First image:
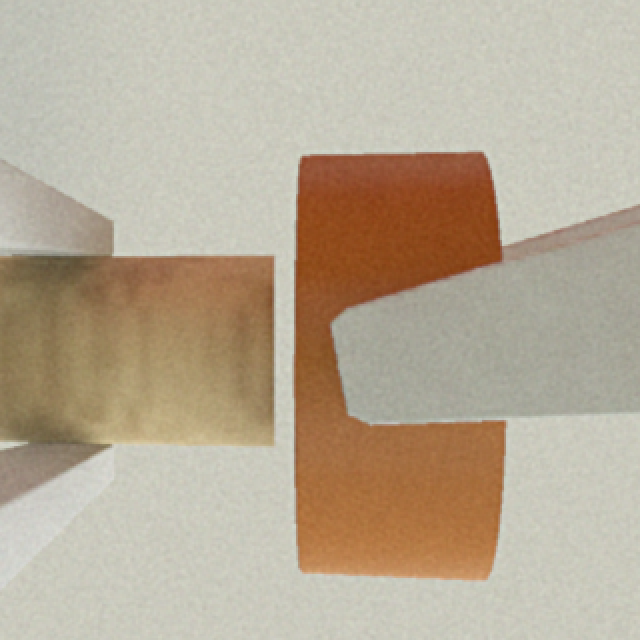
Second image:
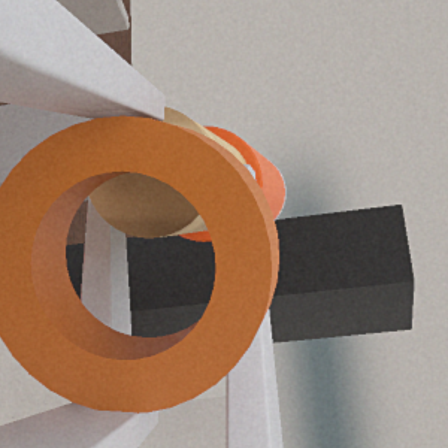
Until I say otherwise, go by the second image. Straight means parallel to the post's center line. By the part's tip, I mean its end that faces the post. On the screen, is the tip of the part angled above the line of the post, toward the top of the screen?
Yes
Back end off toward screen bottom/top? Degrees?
Toward screen bottom, 3°
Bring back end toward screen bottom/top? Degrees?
Toward screen top, 3°
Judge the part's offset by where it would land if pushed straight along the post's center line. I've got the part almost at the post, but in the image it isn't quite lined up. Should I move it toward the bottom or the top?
top
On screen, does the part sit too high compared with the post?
No
